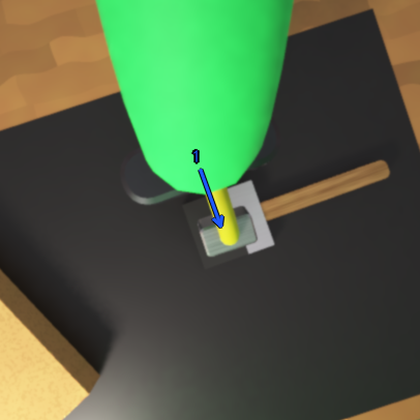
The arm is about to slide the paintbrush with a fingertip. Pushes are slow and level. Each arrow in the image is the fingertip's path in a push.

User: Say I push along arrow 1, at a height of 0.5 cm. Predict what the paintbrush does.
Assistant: It slides, and turns counterclockwise by about 15° (seen from above).
